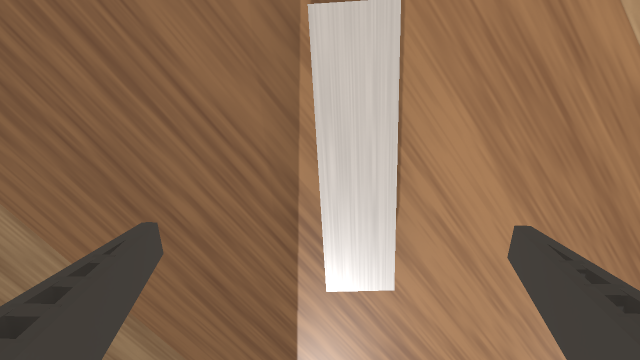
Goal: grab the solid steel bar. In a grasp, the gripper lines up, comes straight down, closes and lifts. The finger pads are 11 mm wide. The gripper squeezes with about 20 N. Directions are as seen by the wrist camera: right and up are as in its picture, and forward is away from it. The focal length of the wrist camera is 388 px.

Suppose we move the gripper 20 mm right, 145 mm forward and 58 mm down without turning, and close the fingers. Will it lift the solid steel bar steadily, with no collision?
No

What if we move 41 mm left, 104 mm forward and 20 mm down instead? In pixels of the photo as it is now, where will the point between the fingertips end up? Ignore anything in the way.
(253, 247)

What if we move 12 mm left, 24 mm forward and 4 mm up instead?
(296, 217)
